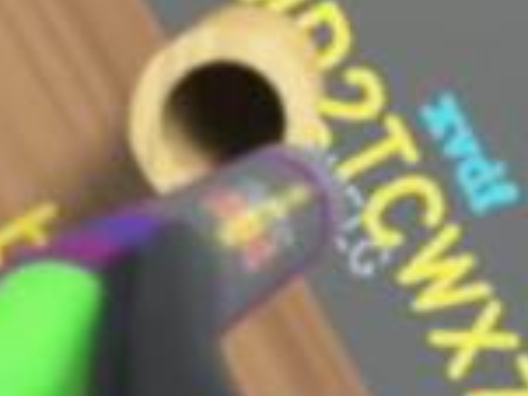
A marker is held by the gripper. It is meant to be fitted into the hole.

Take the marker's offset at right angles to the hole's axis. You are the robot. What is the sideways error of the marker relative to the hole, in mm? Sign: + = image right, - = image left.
+6.7 mm
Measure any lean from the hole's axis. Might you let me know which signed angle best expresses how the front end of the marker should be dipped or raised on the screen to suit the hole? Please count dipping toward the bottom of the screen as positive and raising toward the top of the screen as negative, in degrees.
-2°
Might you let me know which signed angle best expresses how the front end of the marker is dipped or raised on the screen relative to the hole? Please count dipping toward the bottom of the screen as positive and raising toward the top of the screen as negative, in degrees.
+2°
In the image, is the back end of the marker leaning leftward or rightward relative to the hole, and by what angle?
Leftward, 10°
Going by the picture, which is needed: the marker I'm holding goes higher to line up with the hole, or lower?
higher
